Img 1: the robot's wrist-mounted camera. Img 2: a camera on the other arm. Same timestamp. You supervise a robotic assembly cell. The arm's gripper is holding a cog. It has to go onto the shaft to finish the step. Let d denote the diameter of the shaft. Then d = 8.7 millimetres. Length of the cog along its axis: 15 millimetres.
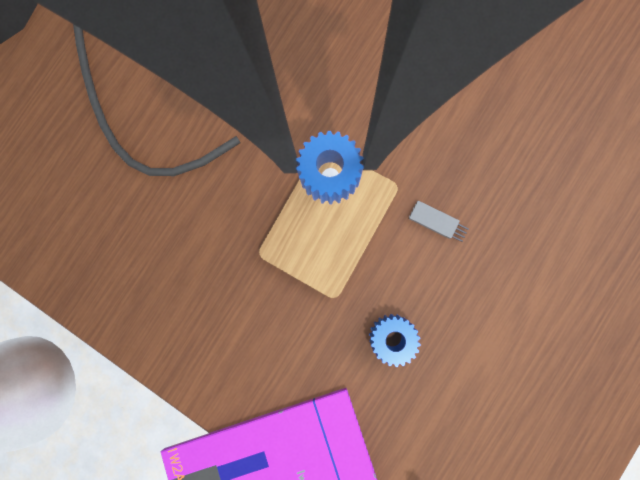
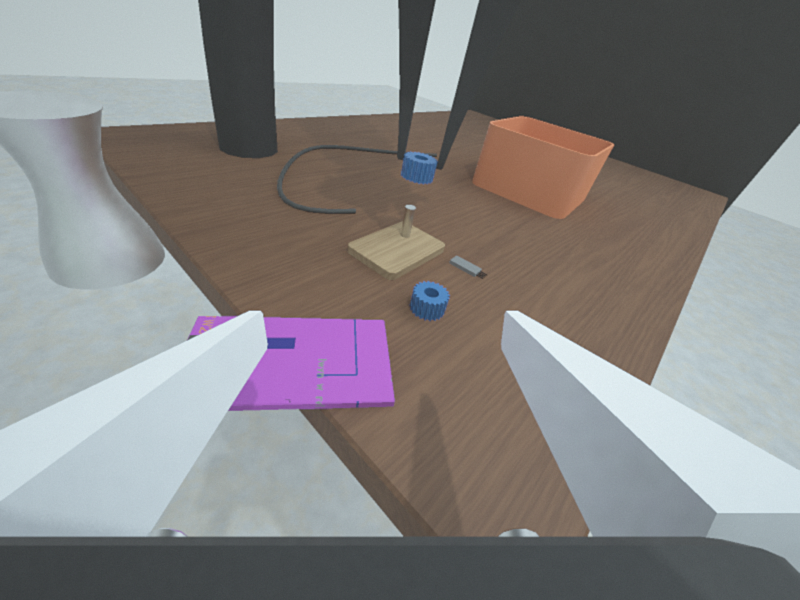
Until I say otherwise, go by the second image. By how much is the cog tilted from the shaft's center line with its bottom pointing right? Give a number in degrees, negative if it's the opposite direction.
-2
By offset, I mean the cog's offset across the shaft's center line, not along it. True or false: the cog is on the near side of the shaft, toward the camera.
True
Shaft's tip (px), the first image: [330, 176]
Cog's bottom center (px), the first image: [330, 174]
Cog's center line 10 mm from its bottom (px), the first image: [330, 167]
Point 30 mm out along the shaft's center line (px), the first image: [327, 157]
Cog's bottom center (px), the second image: [416, 177]
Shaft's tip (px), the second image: [410, 207]
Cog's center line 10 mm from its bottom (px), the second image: [419, 164]
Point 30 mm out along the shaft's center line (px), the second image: [417, 171]
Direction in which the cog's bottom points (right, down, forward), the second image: [-0.19, 0.76, 0.63]
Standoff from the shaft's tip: 27.7 mm
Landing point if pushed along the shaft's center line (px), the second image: [410, 210]
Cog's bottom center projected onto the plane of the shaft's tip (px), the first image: [332, 189]
